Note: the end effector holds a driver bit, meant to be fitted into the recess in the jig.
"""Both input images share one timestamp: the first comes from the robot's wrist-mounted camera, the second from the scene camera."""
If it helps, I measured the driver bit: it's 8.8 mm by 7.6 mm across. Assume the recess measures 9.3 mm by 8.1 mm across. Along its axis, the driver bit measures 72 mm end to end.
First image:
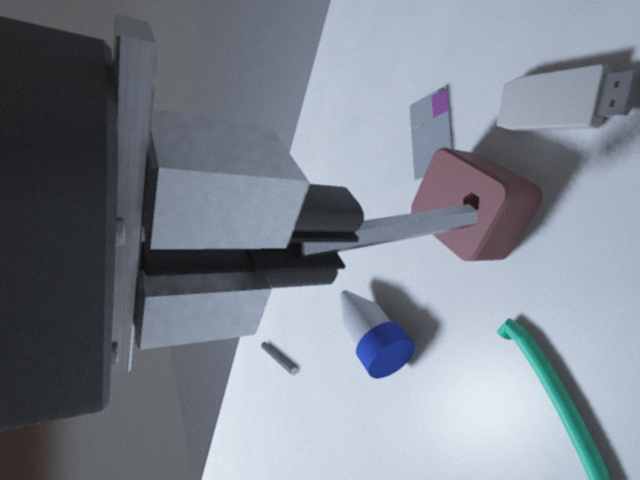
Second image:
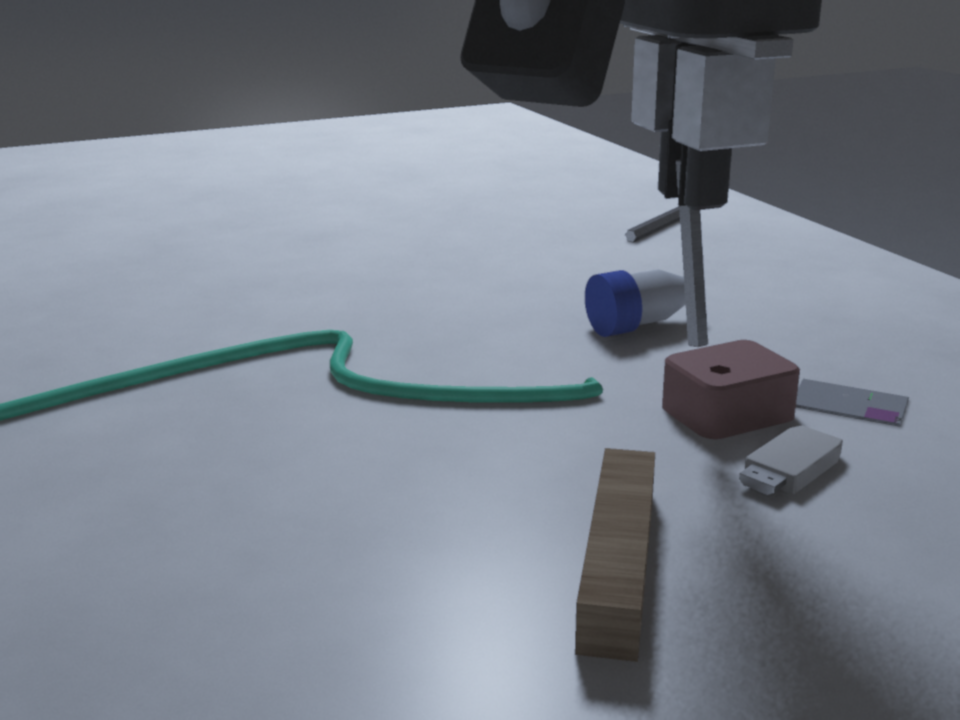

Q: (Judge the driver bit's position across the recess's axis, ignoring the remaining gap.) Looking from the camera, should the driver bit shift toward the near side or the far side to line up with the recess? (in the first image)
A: Far side
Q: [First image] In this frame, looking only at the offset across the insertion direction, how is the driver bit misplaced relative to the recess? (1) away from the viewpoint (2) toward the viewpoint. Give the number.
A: 2
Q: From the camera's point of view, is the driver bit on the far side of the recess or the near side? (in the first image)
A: The near side
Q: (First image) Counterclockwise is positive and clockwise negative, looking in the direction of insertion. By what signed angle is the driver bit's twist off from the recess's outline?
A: -6.2°
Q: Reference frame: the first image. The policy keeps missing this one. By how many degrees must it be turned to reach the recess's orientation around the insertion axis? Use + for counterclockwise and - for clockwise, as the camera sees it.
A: 6.2°
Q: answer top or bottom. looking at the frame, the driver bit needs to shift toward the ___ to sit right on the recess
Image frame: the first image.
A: top
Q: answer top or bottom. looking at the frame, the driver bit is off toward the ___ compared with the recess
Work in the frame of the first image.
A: bottom
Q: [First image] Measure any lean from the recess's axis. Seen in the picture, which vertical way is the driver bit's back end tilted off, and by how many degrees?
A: Down, 8.8°
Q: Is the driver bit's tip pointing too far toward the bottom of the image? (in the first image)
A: No
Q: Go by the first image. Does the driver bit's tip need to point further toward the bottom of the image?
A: Yes
